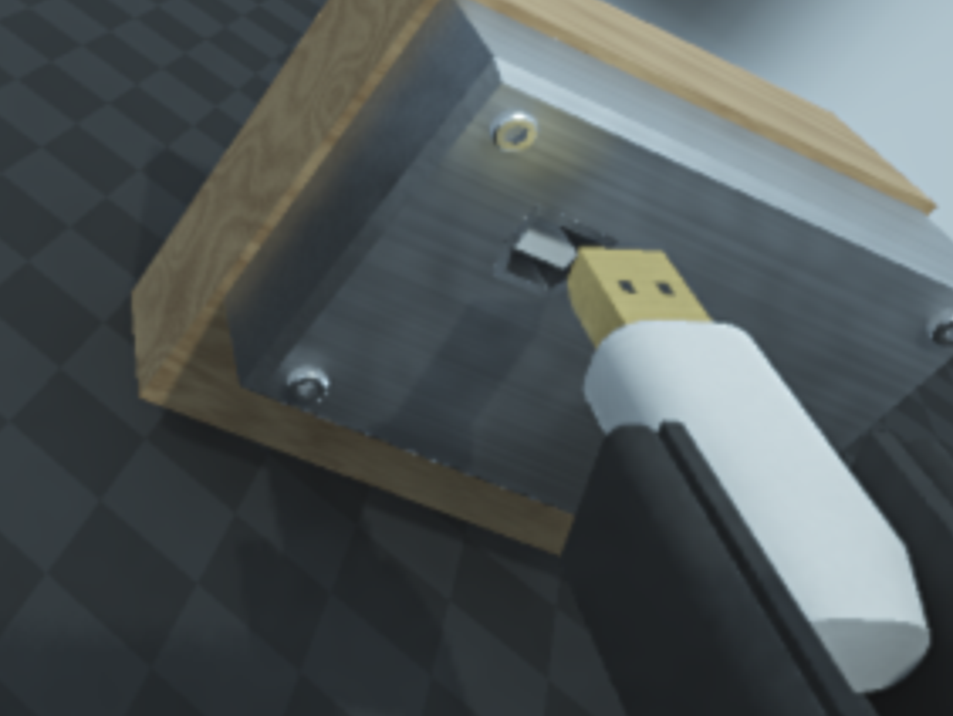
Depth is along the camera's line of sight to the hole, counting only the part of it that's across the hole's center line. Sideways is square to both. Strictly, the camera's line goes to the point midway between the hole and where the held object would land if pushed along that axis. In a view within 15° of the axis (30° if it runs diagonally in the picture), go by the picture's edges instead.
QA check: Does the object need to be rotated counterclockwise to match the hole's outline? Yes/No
No

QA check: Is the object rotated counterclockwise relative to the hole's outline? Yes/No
Yes

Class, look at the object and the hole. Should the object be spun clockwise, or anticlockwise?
clockwise

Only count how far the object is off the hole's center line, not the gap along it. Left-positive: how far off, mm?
-4 mm

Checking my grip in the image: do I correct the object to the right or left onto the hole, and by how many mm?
Left, 4 mm

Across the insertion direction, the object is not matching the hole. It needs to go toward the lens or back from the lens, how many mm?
Back from the lens, 2 mm.

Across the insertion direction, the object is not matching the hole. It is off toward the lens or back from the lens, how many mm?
Toward the lens, 2 mm.

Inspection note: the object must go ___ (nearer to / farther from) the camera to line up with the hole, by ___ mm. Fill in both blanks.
Farther from, 2 mm
